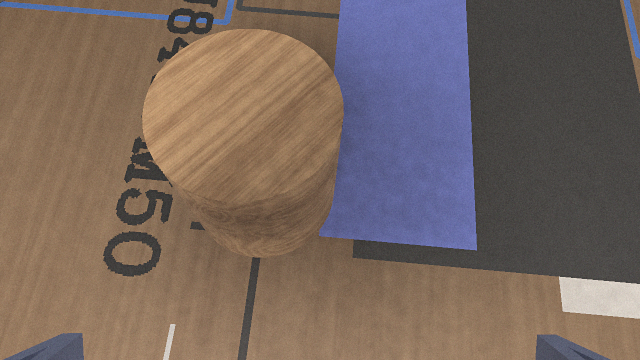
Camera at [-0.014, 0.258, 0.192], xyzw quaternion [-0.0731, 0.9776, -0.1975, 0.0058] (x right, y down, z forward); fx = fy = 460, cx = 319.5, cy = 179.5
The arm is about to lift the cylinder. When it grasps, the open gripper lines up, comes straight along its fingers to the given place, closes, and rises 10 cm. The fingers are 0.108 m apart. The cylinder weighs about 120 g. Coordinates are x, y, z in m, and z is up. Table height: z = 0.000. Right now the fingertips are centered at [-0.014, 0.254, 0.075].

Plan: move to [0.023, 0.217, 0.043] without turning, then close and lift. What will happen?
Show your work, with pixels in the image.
Open fingertips: [58, 222] and [379, 224]
Their height above the table: 0.043 m
Way in: clear.
The fingers overlap it by 0.010 m from their tips.
They only catch its edge, so the first finger pushes it aside.
Answer: A finger catches its edge, and pushes it aside.

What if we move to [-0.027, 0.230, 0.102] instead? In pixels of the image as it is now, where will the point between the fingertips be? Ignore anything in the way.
[392, 233]
